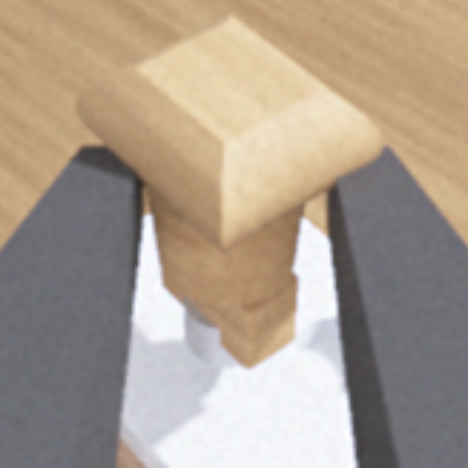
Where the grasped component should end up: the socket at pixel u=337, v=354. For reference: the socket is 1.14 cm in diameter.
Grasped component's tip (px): (227, 338)
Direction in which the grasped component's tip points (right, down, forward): [0.00, 0.70, 0.72]
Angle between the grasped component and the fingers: 71 deg
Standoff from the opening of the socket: 5.7 mm
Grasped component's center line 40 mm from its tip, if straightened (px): (205, 119)
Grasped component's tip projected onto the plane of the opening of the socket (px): (229, 362)
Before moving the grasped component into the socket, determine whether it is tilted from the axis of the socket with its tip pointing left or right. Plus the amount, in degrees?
Left, 3 deg
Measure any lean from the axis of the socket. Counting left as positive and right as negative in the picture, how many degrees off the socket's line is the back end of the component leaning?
-3°
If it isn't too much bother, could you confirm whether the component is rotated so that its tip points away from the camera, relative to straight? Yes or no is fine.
No
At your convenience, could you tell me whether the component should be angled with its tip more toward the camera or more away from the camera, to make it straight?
Away
